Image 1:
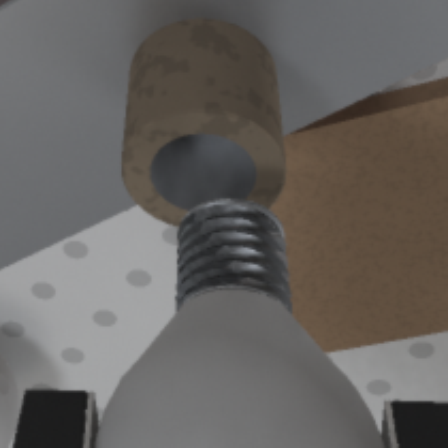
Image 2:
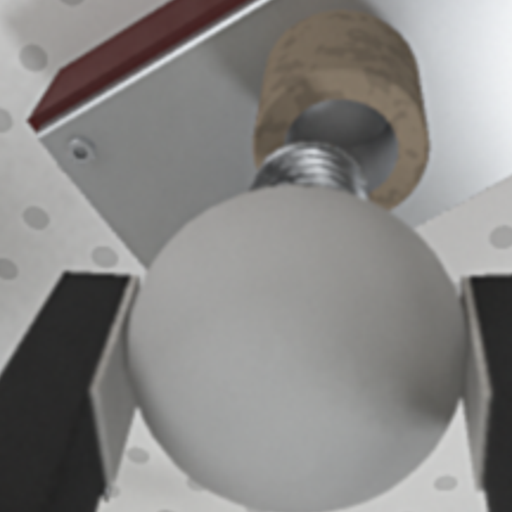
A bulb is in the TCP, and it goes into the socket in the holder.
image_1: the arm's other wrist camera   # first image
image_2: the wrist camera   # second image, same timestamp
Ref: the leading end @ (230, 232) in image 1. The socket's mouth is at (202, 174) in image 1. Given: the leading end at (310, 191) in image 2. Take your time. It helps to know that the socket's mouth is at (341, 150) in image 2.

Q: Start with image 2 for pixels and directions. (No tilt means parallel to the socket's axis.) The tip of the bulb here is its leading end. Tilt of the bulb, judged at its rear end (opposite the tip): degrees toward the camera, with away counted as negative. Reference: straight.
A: 3.4°
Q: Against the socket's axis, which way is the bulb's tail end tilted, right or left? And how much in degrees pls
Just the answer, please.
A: left, 0.2°
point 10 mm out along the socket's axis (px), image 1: (203, 229)
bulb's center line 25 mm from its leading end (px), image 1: (237, 415)
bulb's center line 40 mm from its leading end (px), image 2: (293, 407)
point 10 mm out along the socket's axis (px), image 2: (340, 190)
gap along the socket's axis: 10.4 mm
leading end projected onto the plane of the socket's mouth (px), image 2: (313, 150)
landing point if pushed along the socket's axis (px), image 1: (229, 174)
